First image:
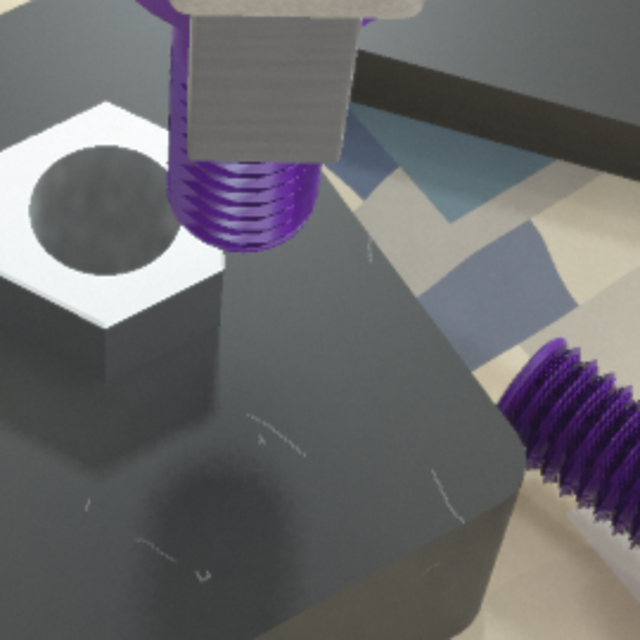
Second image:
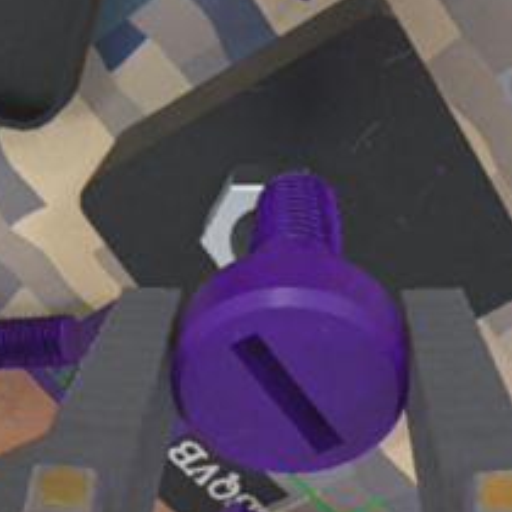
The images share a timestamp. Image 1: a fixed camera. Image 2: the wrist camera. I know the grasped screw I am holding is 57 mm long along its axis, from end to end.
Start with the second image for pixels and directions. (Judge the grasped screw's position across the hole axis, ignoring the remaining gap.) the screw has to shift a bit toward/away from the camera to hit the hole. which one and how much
away, 15 mm
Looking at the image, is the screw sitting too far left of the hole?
No
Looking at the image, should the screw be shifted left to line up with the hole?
Yes
